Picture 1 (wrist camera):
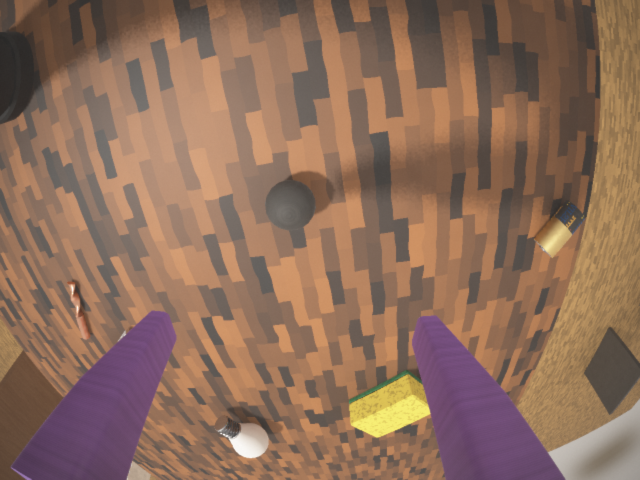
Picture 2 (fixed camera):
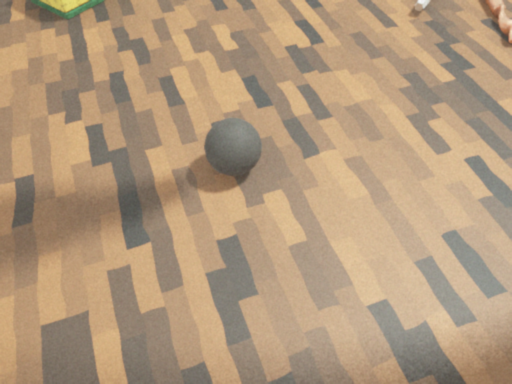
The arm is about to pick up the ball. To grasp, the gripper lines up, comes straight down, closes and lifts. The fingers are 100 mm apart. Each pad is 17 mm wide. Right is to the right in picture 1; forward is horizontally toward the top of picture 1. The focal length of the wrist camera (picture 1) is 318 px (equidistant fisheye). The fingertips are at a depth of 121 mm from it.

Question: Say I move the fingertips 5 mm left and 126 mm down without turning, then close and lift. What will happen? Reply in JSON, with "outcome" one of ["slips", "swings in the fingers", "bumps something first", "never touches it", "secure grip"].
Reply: {"outcome": "secure grip"}

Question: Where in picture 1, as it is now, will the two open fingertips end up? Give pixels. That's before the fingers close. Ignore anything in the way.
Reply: [229, 206] and [363, 206]

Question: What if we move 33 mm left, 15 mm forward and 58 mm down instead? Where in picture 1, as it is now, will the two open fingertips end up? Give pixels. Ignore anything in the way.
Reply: [151, 231] and [328, 232]

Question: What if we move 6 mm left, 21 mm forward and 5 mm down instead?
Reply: [150, 276] and [405, 281]

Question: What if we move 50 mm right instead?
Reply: [288, 330] and [515, 320]

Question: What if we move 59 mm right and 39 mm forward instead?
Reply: [311, 244] and [560, 245]

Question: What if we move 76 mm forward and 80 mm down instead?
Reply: [204, 110] and [391, 109]

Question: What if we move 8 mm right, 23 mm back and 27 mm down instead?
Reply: [217, 322] and [410, 324]

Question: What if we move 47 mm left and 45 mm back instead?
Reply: [123, 376] and [301, 396]

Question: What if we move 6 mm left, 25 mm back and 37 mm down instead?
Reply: [197, 311] and [379, 314]
